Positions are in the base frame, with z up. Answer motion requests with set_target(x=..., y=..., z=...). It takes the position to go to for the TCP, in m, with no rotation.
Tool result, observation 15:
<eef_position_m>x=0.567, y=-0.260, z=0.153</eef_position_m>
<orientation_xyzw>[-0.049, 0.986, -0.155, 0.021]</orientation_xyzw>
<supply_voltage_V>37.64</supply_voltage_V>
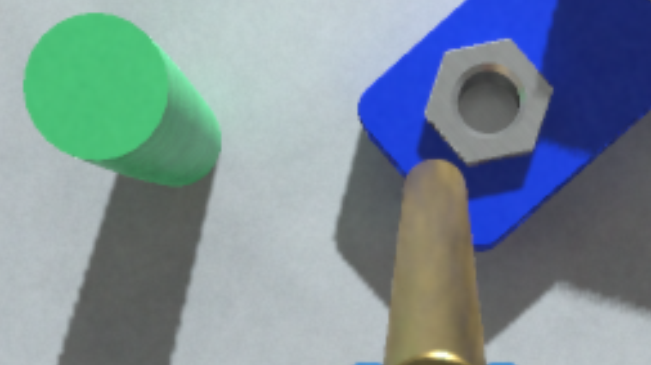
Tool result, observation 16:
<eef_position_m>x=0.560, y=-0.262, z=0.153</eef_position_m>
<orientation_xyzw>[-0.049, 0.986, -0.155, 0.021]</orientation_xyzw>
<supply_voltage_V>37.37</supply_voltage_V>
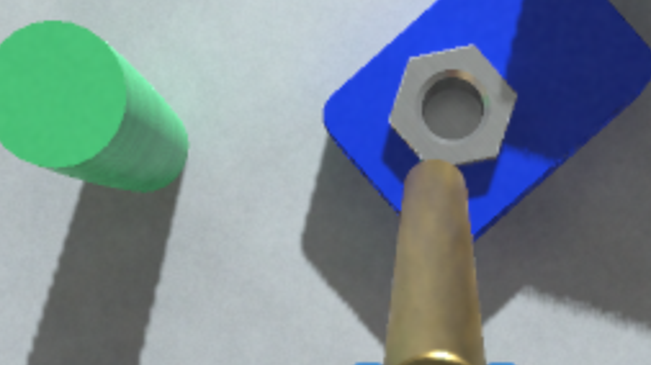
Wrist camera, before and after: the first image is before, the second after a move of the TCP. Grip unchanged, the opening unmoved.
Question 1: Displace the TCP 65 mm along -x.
set_target(x=0.495, y=-0.262, z=0.153)
